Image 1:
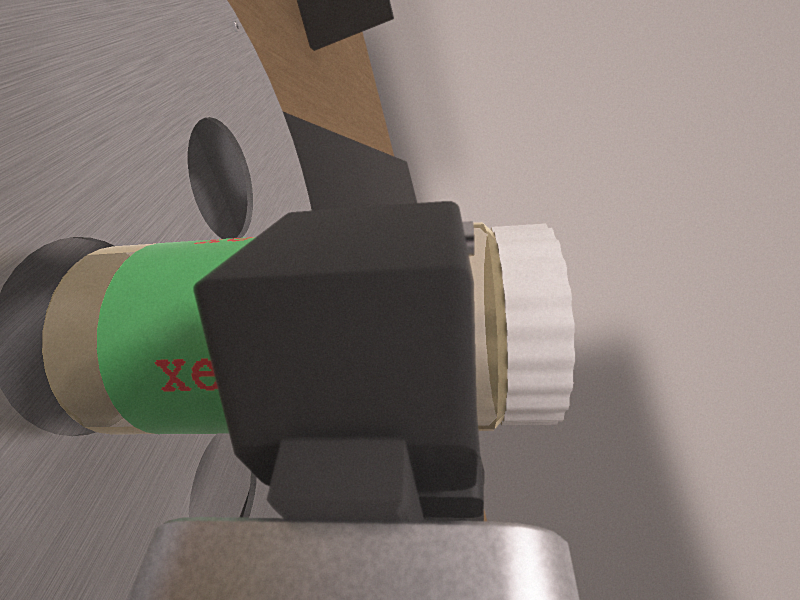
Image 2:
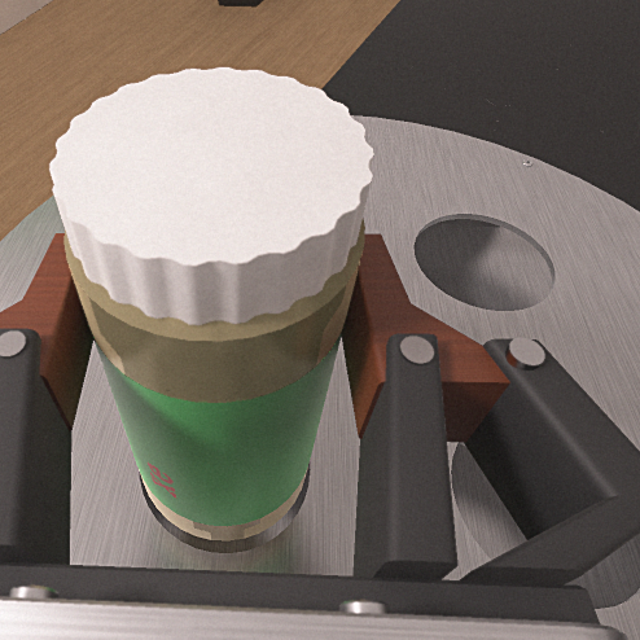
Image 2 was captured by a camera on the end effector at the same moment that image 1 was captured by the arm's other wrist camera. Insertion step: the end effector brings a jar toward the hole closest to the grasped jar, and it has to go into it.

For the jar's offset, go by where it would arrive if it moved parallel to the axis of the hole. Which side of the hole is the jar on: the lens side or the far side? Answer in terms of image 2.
the lens side
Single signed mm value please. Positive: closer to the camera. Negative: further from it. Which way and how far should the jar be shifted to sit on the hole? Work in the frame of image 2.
-2
